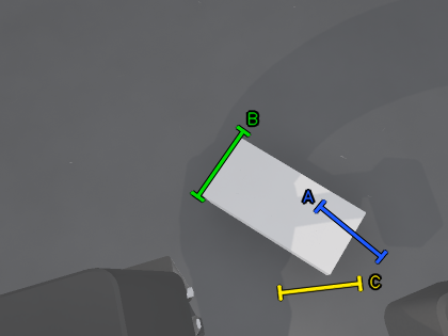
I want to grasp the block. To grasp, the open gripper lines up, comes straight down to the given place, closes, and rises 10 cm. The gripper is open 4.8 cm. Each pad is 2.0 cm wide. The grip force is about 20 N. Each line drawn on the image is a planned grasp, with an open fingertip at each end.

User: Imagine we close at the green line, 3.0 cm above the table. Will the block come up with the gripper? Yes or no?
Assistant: Yes
